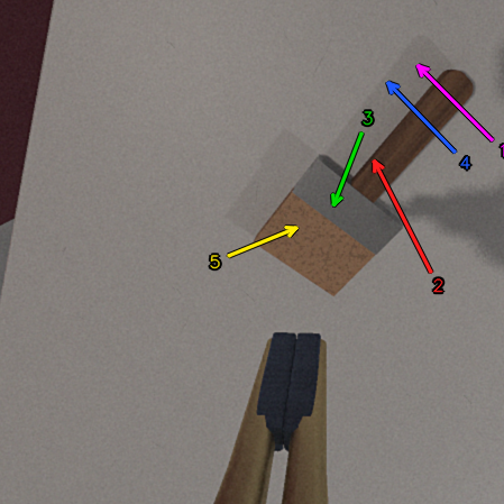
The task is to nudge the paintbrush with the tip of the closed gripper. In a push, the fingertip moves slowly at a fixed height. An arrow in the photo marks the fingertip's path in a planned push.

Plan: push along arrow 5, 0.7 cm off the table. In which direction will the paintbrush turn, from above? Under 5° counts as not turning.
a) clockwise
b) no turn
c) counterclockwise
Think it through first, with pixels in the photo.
The push goes from [228, 255] to [296, 228].
In the photo, it goes mostly right.
The center of mass is at [349, 205].
The push's line passes through the center of mass.
Pushing right, through the center of mass, slides it with almost no turn.
Answer: b
